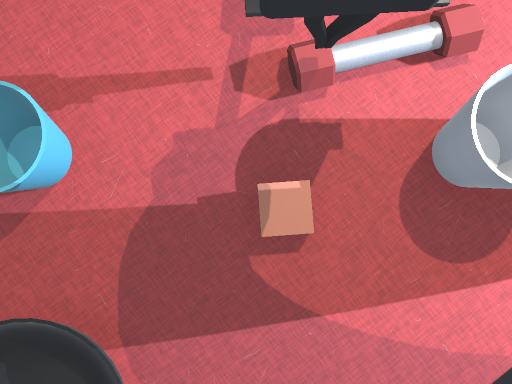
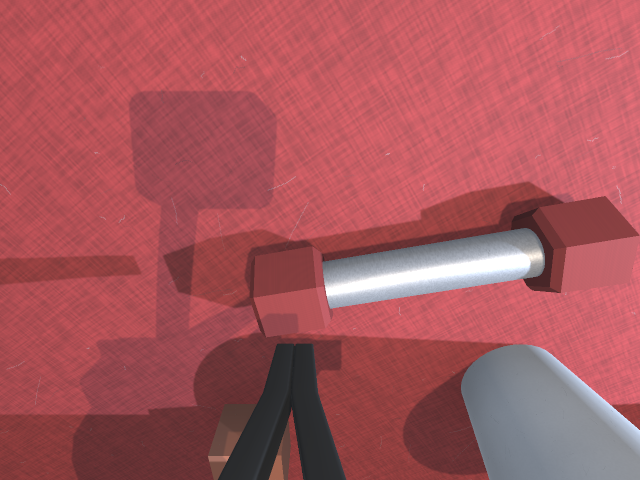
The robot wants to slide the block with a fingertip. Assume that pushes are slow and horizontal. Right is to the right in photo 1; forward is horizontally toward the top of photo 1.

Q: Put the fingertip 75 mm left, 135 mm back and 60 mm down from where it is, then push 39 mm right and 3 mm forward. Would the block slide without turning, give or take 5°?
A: Yes.
